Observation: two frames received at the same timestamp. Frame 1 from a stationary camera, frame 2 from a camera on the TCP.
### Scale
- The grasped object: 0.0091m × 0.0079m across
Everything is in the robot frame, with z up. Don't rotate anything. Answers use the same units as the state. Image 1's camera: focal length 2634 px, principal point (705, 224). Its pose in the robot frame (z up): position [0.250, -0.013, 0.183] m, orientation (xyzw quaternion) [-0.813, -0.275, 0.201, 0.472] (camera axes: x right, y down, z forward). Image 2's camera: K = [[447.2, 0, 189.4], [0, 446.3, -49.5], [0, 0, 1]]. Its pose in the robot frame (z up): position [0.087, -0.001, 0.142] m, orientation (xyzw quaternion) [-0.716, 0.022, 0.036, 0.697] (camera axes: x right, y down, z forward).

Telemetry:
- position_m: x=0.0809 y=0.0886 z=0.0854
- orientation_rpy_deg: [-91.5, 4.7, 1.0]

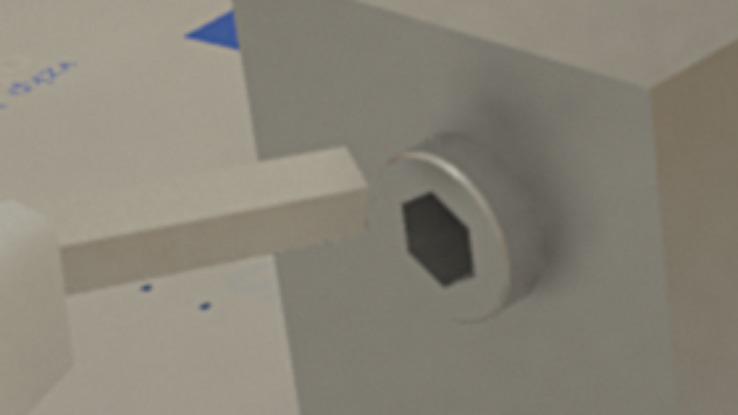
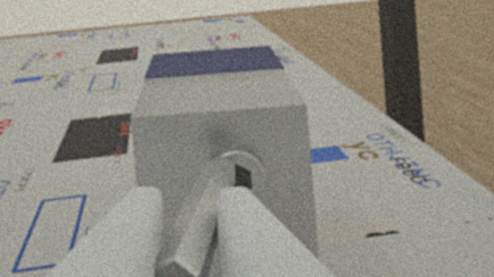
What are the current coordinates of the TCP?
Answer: x=0.0809 y=0.0886 z=0.0854
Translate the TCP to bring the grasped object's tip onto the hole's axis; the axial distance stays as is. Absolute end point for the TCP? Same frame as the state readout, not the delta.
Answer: x=0.0854 y=0.0886 z=0.0792
